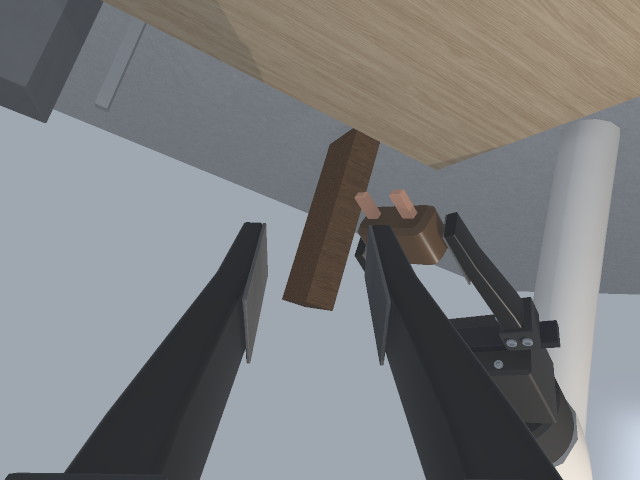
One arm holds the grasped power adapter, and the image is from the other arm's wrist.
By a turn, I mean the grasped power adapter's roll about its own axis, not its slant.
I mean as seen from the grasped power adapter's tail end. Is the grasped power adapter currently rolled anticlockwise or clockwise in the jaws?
Anticlockwise
